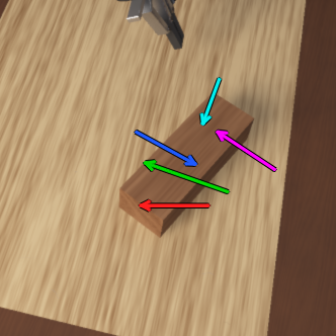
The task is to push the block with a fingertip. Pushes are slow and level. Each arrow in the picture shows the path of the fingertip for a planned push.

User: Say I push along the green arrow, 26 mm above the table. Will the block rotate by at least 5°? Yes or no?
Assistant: Yes
